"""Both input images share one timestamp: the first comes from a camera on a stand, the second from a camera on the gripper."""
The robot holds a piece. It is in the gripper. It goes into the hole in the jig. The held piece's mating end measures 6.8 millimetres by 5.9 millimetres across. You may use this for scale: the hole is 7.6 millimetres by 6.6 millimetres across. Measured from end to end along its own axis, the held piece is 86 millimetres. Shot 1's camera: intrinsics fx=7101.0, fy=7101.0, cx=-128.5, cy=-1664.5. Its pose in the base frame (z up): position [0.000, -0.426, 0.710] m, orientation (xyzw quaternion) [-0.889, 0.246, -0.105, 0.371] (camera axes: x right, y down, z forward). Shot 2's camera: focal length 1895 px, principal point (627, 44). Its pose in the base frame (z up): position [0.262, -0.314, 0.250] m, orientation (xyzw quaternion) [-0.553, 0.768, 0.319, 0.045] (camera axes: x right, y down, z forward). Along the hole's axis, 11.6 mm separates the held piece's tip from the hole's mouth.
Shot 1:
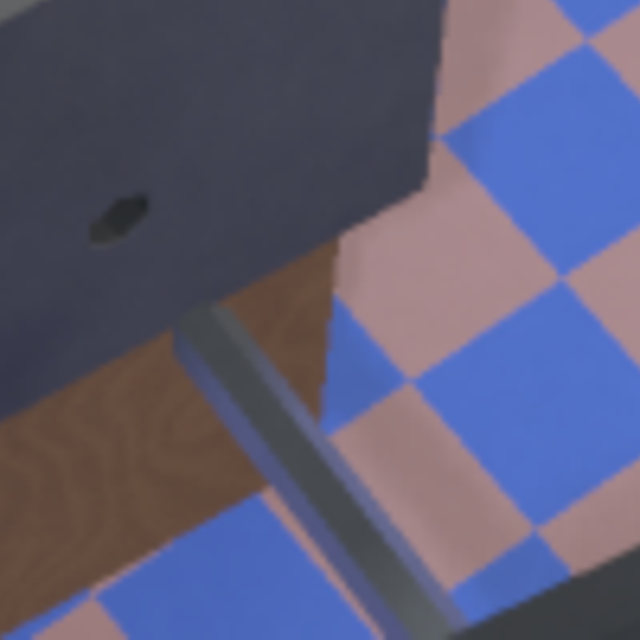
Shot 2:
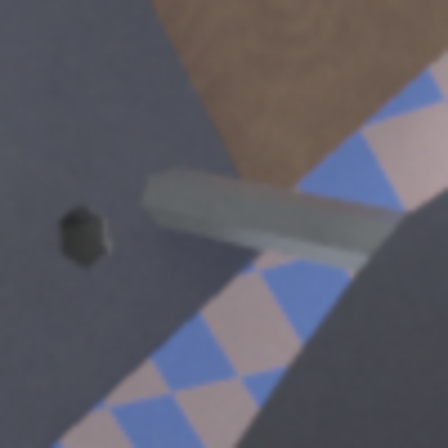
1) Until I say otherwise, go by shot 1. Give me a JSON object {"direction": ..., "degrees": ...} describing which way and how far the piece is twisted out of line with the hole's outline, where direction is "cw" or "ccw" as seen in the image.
{"direction": "cw", "degrees": 14}

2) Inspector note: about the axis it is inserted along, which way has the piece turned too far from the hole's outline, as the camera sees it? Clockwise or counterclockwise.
clockwise

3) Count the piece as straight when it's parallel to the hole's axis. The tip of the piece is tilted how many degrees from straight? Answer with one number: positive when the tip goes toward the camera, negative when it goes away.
-20°

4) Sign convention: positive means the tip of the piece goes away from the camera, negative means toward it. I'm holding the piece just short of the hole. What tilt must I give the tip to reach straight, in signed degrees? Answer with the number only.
-20

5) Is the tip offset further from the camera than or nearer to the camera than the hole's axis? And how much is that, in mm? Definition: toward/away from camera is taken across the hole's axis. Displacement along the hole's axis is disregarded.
further, 3.9 mm

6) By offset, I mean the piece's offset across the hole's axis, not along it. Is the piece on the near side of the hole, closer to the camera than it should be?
No
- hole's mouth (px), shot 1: (119, 221)
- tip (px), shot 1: (198, 328)
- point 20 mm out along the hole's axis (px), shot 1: (235, 385)
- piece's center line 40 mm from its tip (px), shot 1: (402, 596)
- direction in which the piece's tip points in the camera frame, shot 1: [-0.42, -0.37, 0.83]
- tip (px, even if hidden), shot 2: (166, 195)
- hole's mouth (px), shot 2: (84, 236)
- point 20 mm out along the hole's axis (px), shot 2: (204, 213)
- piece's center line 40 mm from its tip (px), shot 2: (361, 237)
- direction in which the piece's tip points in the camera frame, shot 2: [-0.67, -0.04, 0.74]
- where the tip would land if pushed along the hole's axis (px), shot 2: (98, 209)
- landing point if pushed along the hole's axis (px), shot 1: (132, 233)
